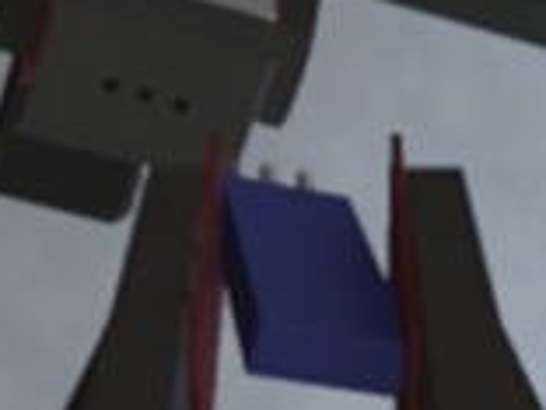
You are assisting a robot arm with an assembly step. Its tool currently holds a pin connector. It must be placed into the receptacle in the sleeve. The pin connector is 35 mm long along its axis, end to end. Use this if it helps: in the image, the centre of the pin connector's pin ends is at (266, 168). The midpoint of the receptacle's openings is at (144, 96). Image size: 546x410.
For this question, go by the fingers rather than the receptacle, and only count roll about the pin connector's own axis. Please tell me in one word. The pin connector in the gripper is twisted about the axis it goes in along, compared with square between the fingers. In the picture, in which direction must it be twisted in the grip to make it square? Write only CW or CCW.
CCW
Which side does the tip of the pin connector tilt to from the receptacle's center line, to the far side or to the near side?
Far side
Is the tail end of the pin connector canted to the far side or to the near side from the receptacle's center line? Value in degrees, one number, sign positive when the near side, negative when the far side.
6
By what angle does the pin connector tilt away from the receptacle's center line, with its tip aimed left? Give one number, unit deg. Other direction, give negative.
7
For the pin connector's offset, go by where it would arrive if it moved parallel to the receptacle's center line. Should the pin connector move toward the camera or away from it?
toward
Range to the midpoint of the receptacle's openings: 15.6 cm
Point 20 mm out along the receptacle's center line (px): (130, 200)
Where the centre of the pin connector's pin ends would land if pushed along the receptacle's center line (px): (264, 121)
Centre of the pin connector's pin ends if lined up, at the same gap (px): (138, 142)
